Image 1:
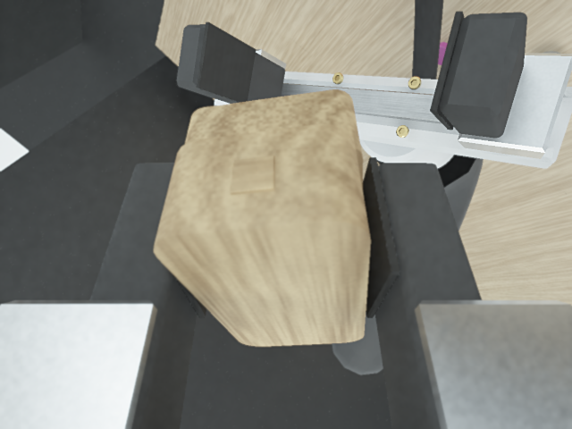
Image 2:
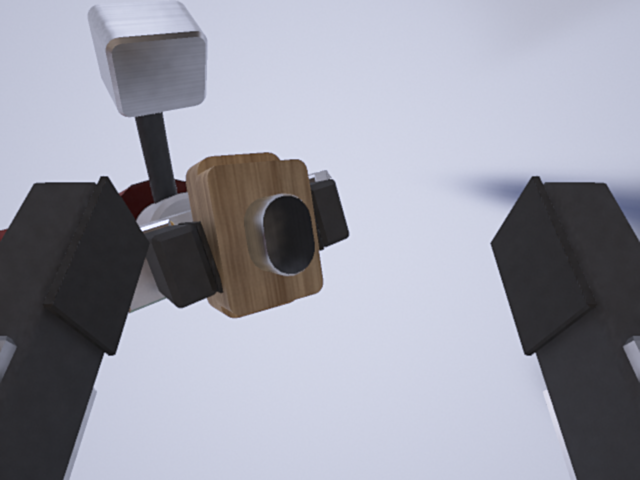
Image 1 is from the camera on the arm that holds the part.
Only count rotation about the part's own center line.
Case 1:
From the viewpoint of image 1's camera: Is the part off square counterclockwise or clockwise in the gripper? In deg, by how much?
9.3° counterclockwise
